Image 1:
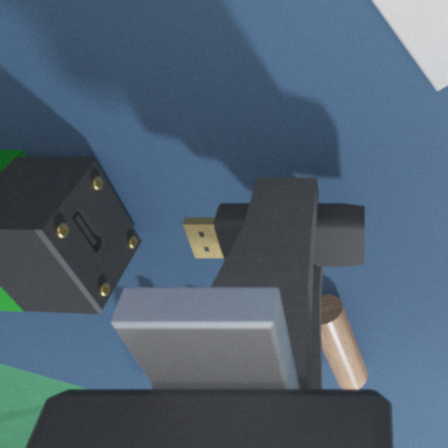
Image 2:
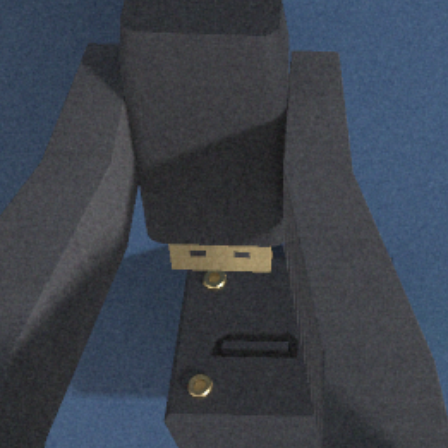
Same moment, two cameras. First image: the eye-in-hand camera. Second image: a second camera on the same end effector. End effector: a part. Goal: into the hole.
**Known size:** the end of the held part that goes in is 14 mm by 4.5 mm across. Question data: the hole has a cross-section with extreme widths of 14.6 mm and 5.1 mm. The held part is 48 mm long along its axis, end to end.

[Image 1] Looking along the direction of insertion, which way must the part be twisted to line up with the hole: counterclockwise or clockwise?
clockwise
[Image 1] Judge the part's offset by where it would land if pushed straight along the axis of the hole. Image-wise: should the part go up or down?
Up
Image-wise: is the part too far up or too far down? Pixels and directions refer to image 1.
Too far down
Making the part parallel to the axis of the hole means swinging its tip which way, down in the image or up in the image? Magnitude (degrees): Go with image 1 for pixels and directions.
up, 1 degree
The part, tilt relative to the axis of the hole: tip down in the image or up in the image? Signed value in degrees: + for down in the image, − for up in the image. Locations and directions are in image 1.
1
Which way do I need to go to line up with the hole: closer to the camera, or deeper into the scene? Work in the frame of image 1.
Deeper into the scene.
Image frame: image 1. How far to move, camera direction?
1.2 mm away from the camera.
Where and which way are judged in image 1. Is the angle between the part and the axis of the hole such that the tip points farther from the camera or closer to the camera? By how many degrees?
closer, 9 degrees
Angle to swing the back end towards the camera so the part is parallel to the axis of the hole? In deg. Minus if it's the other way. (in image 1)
9
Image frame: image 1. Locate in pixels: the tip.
(190, 235)
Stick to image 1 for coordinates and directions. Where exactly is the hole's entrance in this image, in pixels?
(89, 230)
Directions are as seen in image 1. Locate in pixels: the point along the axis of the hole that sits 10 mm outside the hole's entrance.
(120, 230)
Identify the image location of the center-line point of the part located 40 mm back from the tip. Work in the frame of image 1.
(334, 235)
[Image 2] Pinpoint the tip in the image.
(222, 258)
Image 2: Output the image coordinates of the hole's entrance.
(254, 342)
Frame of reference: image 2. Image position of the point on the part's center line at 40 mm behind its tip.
(206, 61)
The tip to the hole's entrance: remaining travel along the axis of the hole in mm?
31.9 mm
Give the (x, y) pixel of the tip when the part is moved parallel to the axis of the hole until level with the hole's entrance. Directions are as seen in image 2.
(253, 352)
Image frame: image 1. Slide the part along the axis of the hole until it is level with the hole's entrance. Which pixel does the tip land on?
(86, 234)
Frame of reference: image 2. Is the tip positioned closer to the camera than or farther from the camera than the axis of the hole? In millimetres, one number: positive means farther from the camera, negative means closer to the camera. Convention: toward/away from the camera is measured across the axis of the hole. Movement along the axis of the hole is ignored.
-1.5
